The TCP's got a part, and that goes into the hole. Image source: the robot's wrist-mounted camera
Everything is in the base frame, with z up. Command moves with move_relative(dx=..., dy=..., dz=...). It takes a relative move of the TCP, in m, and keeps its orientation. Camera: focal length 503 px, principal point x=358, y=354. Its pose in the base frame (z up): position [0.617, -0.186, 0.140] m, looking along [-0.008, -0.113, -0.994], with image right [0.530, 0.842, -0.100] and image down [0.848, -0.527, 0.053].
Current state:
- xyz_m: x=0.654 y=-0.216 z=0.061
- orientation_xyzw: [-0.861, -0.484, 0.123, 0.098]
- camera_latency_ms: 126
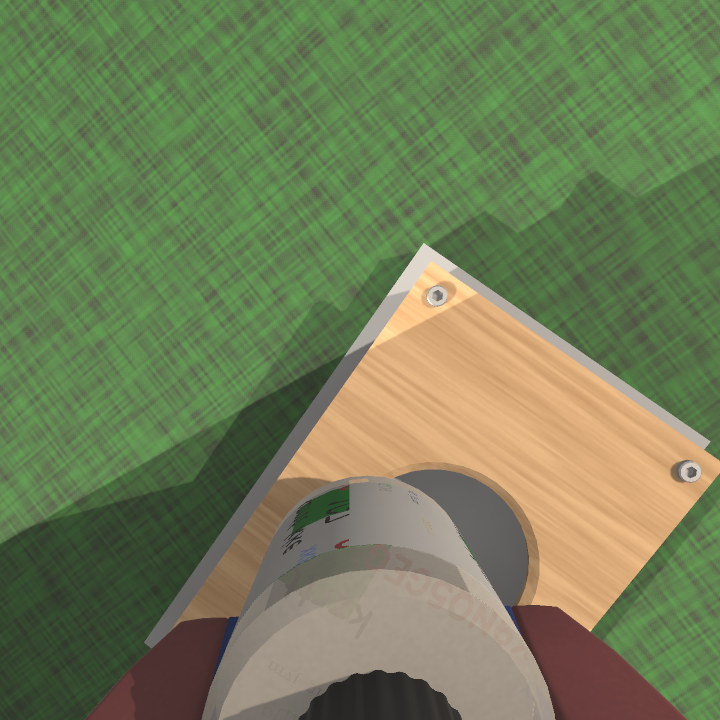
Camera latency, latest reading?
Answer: 126 ms
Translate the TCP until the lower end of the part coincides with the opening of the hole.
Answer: move_relative(dx=0.010, dy=0.010, dz=-0.013)
